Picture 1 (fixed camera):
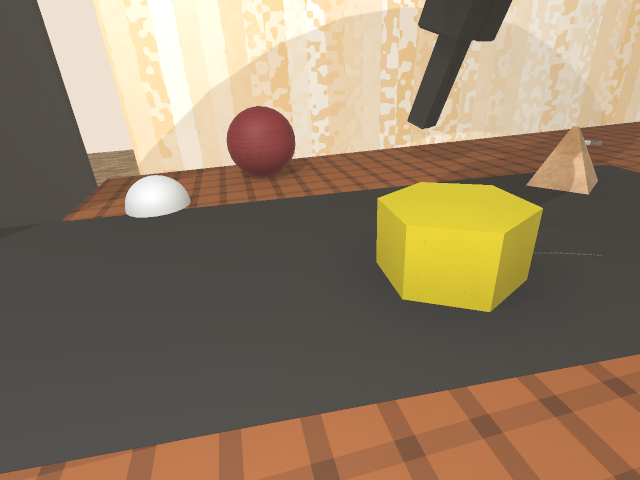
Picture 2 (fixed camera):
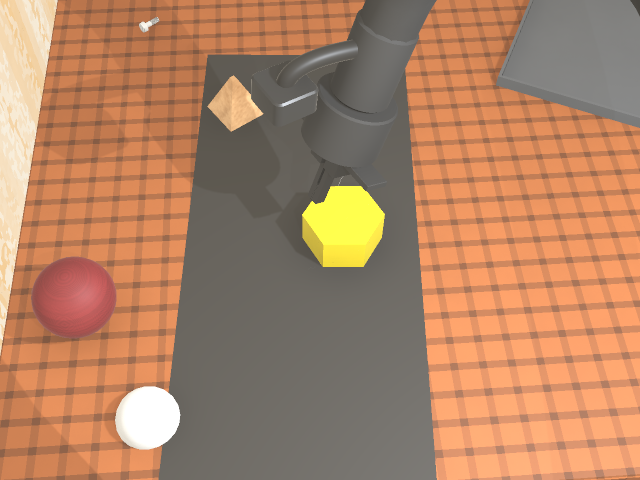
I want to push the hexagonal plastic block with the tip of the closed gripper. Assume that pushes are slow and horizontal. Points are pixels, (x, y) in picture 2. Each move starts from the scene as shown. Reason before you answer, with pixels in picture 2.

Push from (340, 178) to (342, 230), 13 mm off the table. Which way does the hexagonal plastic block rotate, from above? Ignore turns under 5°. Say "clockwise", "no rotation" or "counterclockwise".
Center of mass: (342, 226)
The line of the push goes through the center of mass.
That leaves almost no lever to turn it.
Answer: no rotation

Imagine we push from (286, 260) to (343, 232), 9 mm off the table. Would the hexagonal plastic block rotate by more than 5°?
Center of mass: (342, 226)
The line of the push goes through the center of mass.
That leaves almost no lever to turn it.
Answer: No
